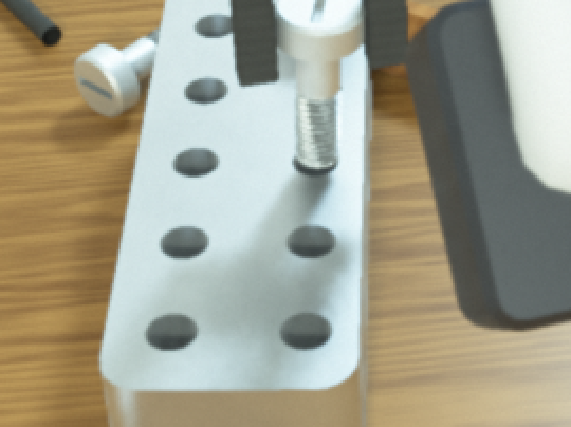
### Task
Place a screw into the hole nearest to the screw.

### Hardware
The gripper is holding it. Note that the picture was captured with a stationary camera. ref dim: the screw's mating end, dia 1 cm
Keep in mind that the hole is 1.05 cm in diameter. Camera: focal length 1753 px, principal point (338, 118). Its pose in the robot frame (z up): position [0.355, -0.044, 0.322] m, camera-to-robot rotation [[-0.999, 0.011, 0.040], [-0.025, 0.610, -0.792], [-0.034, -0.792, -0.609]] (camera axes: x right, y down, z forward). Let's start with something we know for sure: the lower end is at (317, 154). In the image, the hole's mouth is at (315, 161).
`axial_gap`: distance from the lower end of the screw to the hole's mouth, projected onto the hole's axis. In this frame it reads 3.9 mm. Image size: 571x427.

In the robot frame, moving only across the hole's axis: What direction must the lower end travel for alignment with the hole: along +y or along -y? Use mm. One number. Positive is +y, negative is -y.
-2.6
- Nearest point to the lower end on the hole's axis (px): (315, 147)
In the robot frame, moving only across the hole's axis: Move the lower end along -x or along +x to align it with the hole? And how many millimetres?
0.6 mm +x
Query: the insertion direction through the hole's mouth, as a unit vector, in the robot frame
[0.00, 0.00, -1.00]
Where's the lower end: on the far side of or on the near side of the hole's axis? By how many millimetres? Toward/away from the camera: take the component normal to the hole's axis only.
2.7 mm to the near side
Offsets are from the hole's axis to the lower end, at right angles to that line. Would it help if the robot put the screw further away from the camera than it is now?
Yes
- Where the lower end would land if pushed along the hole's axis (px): (318, 168)
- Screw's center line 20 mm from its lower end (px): (318, 80)
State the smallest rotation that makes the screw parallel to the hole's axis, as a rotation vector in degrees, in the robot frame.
[-1, 3, 0]
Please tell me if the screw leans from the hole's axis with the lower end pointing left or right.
Left
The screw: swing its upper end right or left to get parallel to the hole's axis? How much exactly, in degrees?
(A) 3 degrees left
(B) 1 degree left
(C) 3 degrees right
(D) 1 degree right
A
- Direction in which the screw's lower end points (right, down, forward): [-0.02, 0.80, 0.60]
